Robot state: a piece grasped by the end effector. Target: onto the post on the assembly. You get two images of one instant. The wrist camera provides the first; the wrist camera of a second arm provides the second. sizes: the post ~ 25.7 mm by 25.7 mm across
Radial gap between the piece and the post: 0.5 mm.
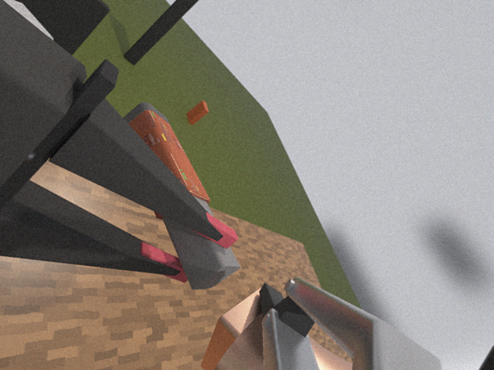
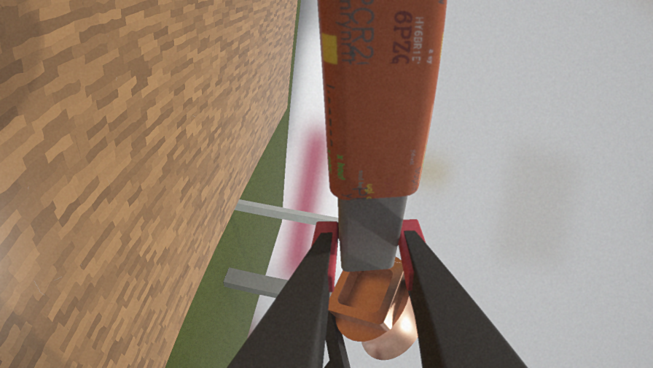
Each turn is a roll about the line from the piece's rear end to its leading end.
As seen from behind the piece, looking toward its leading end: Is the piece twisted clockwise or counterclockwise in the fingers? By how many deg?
29° counterclockwise
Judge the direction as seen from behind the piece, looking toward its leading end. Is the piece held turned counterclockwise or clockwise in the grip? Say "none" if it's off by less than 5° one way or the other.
counterclockwise
